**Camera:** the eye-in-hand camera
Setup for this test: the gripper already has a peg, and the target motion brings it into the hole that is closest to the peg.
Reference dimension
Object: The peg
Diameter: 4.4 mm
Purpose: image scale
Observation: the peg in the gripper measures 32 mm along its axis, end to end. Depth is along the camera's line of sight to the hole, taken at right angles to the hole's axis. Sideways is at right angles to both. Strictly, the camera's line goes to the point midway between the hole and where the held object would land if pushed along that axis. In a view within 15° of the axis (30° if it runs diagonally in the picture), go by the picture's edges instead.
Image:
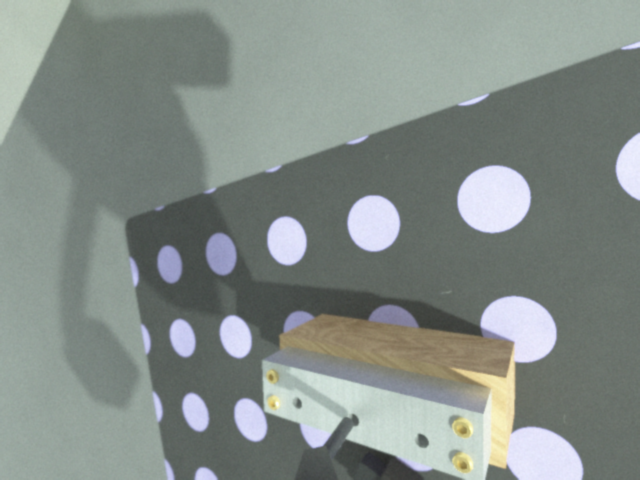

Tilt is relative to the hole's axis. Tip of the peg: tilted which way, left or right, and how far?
4° to the left
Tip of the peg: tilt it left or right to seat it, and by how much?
Right by 4°
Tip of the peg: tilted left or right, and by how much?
Left by 4°
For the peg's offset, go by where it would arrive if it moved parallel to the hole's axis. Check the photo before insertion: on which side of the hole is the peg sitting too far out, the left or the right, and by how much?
The left, 0.7 mm
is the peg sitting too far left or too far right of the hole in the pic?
too far left
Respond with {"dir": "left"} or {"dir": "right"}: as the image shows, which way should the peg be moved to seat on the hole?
{"dir": "right"}
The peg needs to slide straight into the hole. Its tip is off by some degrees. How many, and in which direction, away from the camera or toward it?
5 degrees, away from the camera.
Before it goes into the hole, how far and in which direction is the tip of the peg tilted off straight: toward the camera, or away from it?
5° away from the camera
